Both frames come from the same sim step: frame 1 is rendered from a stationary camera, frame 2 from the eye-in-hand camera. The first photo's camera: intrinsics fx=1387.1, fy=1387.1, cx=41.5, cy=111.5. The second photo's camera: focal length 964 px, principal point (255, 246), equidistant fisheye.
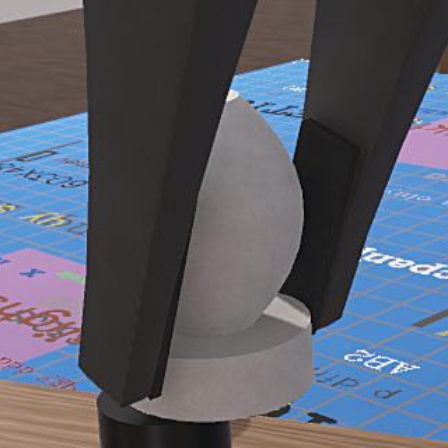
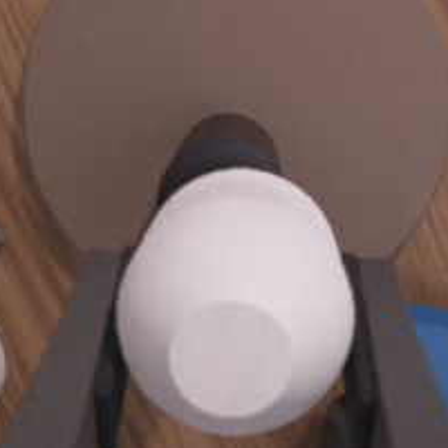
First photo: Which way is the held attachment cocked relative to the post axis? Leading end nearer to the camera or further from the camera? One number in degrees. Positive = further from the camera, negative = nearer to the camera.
1
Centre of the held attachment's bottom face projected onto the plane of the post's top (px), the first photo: (215, 407)
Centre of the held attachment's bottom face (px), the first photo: (214, 379)
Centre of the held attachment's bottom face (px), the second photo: (240, 265)
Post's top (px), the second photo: (222, 203)
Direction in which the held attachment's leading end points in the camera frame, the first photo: [0.10, 0.97, 0.21]

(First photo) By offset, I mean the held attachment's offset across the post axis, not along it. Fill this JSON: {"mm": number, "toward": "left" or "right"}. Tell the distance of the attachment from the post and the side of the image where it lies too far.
{"mm": 7.8, "toward": "right"}

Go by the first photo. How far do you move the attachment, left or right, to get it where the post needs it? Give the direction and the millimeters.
7.8 mm left
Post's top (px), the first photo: (162, 397)
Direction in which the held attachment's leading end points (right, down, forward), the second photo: [0.01, -0.22, 0.98]
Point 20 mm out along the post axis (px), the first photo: (152, 270)
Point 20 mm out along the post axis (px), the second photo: (218, 230)

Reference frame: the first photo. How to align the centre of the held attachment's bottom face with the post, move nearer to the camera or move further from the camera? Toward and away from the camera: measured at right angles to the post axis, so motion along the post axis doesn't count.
Further

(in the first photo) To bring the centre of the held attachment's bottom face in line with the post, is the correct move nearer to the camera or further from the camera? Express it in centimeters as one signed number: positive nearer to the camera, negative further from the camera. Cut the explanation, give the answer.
-0.45
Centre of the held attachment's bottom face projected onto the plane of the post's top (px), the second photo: (240, 258)
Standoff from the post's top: 0.43 cm
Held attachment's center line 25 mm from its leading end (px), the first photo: (201, 214)

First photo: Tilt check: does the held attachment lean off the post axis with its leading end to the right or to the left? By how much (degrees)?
Right, 1 degree
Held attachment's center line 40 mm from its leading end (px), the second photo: (231, 354)

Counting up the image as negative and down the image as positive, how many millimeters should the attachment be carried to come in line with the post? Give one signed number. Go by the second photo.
-8.6 mm
